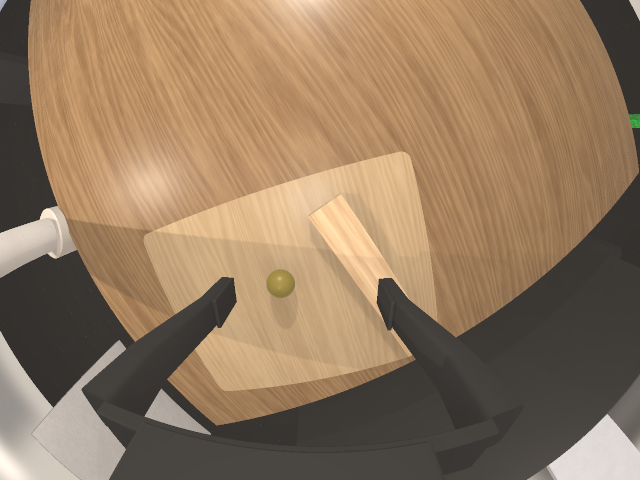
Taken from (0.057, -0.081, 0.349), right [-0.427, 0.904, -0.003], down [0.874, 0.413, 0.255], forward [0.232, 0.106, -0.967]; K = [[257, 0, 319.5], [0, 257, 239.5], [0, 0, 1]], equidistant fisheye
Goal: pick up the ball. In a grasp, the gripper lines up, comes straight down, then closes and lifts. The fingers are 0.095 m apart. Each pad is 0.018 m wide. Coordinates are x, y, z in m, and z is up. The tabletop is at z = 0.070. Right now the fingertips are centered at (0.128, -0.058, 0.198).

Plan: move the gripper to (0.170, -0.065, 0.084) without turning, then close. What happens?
It's held firmly, and lifts cleanly.

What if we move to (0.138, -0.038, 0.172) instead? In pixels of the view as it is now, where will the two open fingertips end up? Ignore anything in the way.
(264, 295) and (385, 295)

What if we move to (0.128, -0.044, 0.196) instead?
(254, 296) and (393, 296)

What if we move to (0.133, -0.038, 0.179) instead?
(265, 294) and (391, 293)

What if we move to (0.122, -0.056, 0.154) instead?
(256, 262) and (372, 262)
